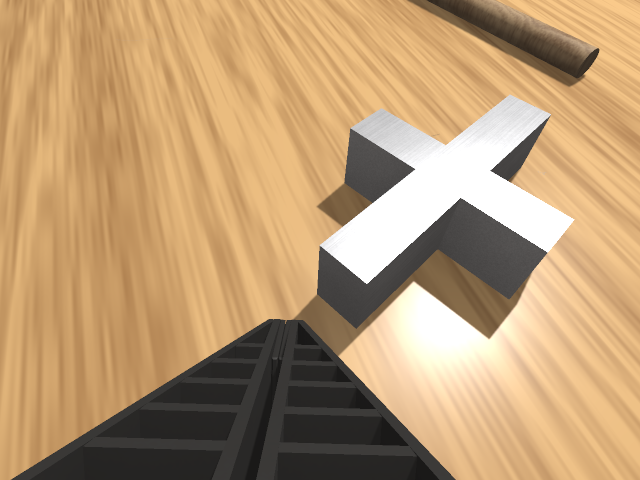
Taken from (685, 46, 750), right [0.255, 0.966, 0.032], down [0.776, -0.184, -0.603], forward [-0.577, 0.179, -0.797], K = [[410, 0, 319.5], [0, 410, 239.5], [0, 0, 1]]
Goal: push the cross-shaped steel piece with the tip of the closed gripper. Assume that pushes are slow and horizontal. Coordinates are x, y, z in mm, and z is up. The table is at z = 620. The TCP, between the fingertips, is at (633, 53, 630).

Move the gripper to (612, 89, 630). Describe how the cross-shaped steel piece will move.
It slides along with almost no turn.
